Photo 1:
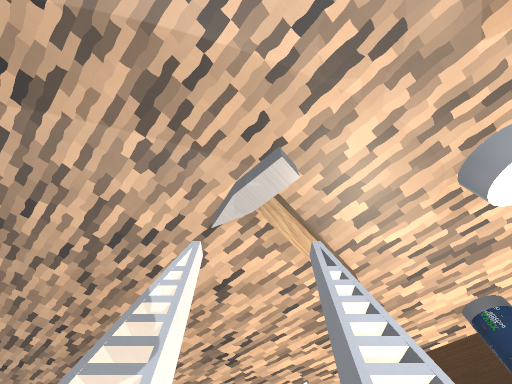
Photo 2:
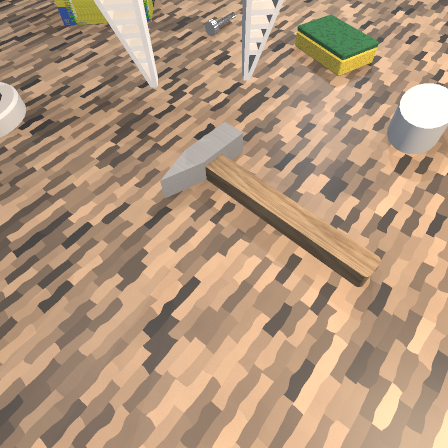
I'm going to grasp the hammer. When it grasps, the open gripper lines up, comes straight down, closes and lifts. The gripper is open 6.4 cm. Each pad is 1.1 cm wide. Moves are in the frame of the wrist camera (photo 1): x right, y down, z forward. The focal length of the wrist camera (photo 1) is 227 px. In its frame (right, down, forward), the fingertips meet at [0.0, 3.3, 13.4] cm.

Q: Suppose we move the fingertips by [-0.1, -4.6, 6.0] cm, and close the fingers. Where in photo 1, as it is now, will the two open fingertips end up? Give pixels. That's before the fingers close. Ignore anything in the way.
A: [217, 176] and [292, 176]

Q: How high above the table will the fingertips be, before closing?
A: 1.5 cm

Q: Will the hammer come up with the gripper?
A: No.

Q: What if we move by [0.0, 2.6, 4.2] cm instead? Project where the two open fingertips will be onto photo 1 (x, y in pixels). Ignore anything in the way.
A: [214, 268] and [297, 268]

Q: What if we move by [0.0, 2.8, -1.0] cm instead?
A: [197, 303] and [315, 303]

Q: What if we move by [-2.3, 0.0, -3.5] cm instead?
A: [130, 267] and [276, 268]

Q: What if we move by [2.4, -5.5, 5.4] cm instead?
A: [247, 165] and [324, 165]
